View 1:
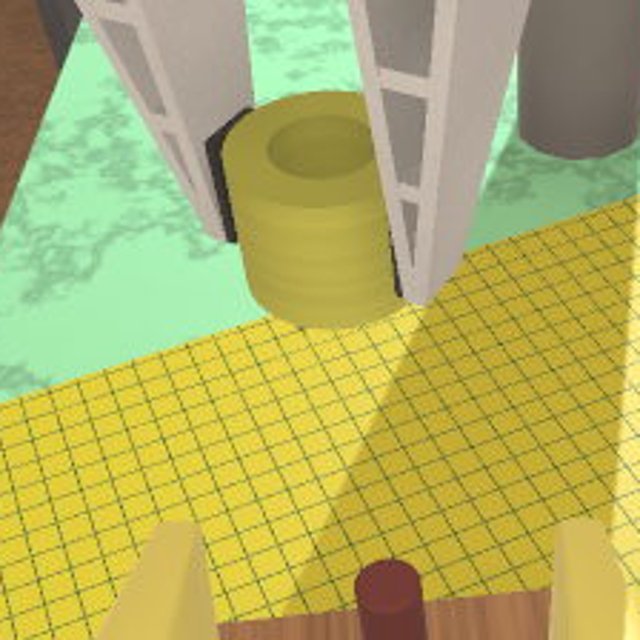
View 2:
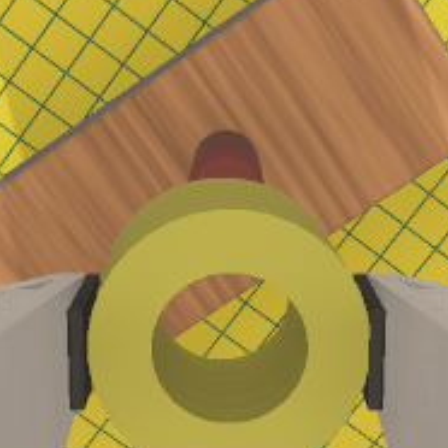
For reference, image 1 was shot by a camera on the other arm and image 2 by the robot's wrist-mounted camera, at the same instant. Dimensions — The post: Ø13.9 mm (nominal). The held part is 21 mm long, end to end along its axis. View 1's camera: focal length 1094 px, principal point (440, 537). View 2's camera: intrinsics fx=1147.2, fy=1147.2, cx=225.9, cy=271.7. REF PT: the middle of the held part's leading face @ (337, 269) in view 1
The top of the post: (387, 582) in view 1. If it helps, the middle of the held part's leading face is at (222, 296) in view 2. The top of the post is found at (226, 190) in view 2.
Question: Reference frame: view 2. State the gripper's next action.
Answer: Swing the held part's rear end 2° left, pivoting on its leading end. Then guide it straight on.
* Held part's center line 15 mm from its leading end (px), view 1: (327, 181)
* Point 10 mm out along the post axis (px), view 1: (382, 552)
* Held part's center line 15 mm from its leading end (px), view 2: (227, 333)
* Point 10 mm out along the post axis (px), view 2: (226, 199)
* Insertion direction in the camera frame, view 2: [0.00, -0.22, 0.98]
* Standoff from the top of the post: 78.5 mm
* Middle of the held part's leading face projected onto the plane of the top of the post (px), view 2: (223, 190)
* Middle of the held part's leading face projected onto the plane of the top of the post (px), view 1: (385, 581)
